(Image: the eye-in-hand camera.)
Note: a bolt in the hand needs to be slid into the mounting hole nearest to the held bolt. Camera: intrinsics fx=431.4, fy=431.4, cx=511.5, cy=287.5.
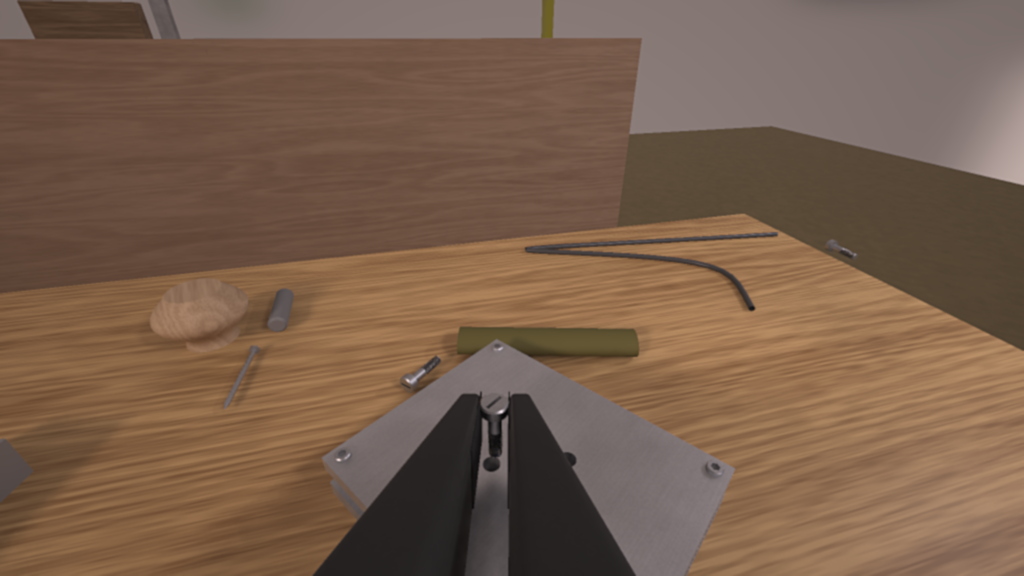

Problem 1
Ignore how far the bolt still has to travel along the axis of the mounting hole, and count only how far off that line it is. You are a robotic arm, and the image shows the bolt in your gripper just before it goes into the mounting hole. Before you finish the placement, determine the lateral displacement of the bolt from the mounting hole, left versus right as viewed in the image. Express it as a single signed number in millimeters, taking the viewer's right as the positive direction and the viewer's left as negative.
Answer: +2 mm
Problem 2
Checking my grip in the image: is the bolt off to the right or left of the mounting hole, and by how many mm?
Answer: Right, 2 mm
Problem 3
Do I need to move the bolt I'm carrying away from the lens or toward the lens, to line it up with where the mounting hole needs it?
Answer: I need to move it away from the lens.
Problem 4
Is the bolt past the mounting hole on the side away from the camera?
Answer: No
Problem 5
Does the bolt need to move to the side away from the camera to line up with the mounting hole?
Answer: Yes
